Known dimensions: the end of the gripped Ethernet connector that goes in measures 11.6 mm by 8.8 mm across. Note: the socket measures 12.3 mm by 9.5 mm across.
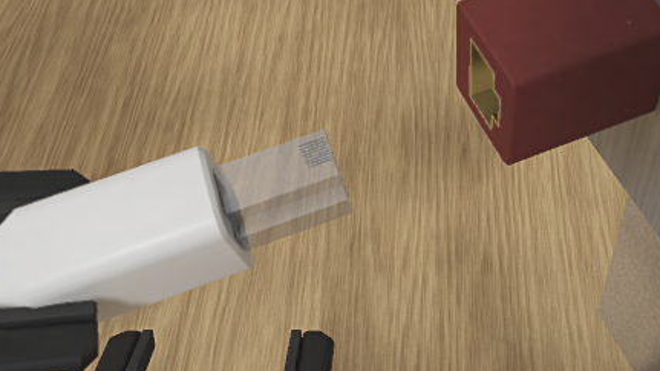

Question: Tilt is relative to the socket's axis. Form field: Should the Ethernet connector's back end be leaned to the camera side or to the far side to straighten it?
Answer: The back end should be leaned 8° to the camera side.
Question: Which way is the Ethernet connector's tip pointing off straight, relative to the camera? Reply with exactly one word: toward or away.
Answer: toward
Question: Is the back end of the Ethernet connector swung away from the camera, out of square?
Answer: Yes
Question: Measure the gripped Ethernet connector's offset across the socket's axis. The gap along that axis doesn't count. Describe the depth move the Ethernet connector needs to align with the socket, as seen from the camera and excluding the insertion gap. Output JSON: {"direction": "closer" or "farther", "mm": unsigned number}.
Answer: {"direction": "farther", "mm": 10}
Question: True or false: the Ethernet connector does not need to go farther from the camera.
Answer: False
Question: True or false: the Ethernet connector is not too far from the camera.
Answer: True
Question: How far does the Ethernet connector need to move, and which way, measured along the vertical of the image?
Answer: 4 mm toward the top
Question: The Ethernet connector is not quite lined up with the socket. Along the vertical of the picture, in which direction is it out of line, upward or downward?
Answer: Downward
